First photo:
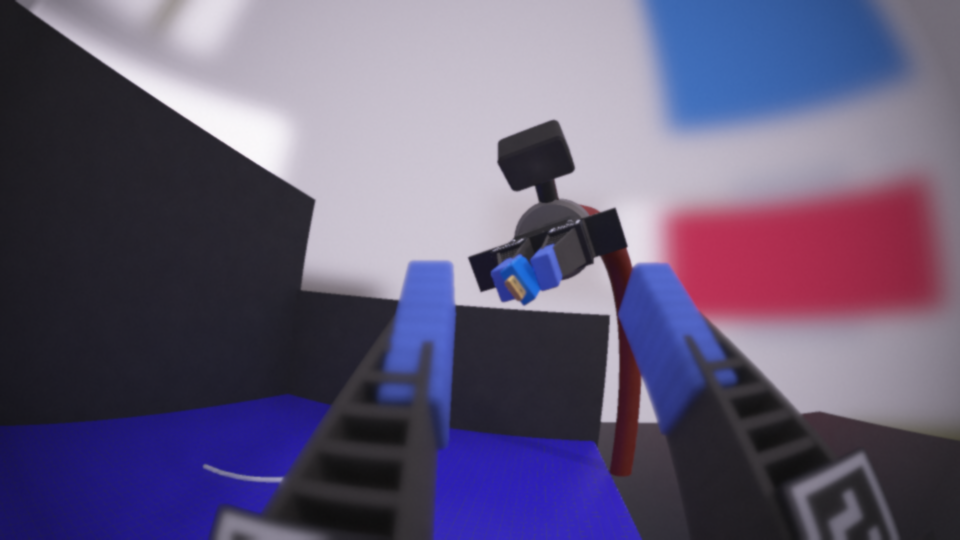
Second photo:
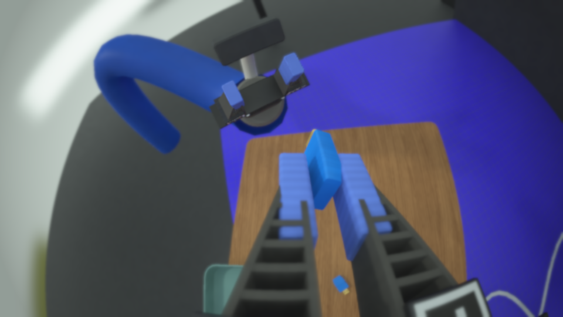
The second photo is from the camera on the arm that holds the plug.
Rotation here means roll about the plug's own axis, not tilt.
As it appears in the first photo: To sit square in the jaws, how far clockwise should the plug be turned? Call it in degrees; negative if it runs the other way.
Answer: 17
